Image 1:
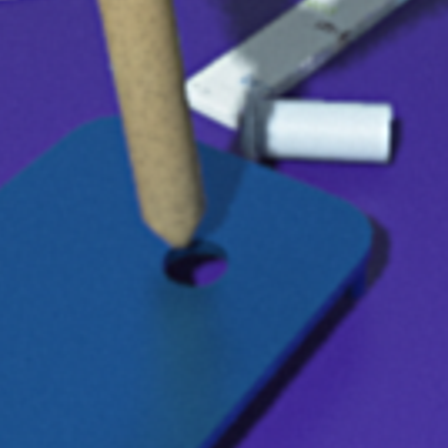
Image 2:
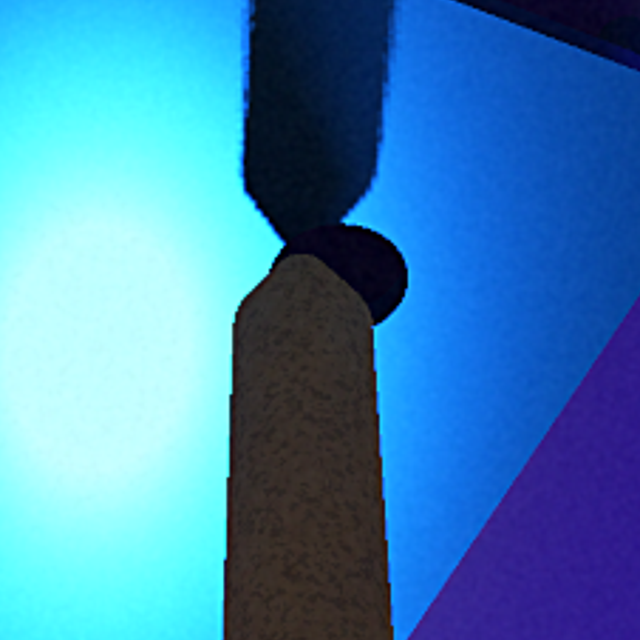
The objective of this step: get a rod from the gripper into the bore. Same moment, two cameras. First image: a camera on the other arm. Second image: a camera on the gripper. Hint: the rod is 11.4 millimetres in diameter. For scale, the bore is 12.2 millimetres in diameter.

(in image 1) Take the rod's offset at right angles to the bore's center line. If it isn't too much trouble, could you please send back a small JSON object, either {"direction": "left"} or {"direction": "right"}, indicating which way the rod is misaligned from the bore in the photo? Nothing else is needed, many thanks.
{"direction": "left"}
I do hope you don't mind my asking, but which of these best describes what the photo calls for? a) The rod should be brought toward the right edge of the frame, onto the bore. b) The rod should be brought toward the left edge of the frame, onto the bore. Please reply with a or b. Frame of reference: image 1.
a
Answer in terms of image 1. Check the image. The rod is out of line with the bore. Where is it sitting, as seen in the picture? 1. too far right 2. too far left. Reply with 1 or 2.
2
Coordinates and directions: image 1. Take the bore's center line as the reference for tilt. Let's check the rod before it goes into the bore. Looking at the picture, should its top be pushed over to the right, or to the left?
Right
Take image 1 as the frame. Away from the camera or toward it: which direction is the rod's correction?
Toward the camera.
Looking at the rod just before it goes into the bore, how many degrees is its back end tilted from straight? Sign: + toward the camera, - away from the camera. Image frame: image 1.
-2°
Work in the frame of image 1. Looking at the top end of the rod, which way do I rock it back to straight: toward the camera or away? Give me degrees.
Toward the camera, 2°
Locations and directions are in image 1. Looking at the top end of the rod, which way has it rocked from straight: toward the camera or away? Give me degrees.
Away from the camera, 2°
